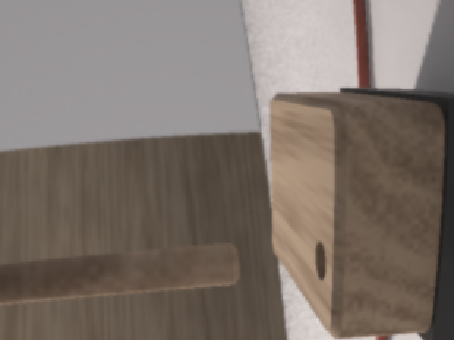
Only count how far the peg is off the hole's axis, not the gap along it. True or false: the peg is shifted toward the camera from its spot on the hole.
True
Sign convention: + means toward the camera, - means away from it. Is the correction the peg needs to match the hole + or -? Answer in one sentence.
The correction is -.
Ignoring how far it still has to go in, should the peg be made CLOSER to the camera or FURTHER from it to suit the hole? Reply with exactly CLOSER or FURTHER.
FURTHER
